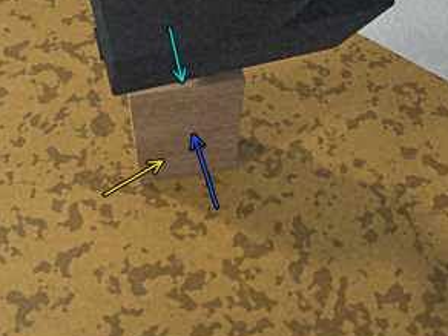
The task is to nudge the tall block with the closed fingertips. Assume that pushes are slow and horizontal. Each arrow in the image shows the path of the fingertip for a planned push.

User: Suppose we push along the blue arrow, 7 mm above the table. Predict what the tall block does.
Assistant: It slides, and turns counterclockwise by about 30° (seen from above).
